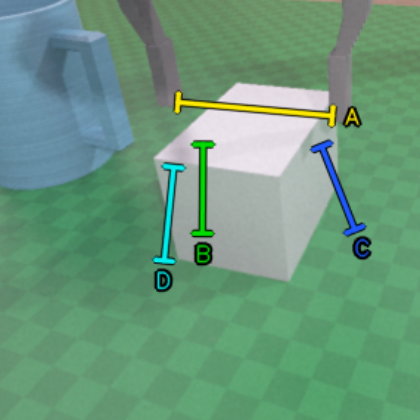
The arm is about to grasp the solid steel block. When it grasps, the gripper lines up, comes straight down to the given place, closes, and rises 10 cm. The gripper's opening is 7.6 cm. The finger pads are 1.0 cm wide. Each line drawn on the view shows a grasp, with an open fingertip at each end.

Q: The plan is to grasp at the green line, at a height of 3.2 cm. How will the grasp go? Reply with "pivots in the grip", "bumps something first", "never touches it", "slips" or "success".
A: slips
